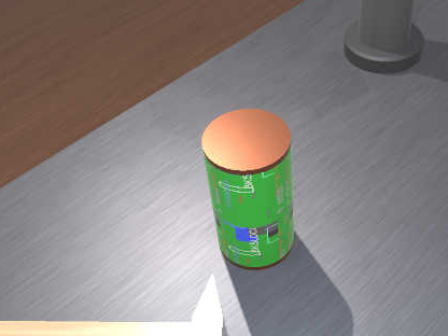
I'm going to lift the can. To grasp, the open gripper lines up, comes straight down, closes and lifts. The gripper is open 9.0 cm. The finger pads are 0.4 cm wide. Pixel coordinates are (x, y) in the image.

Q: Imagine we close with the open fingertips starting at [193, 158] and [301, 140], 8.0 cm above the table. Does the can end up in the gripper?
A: No.
